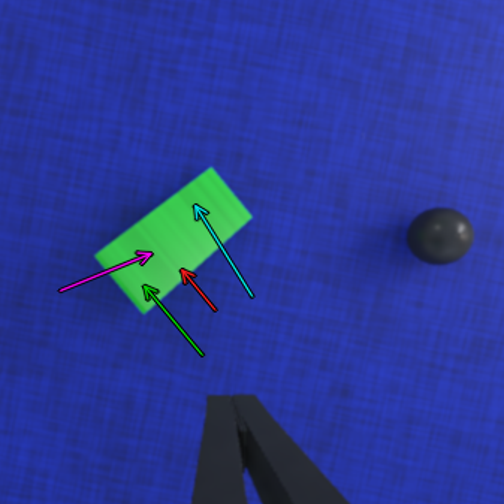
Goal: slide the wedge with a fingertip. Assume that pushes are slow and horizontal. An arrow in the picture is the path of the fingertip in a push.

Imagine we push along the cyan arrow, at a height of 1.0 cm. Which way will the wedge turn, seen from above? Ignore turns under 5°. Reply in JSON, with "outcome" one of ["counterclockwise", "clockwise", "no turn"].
{"outcome": "counterclockwise"}
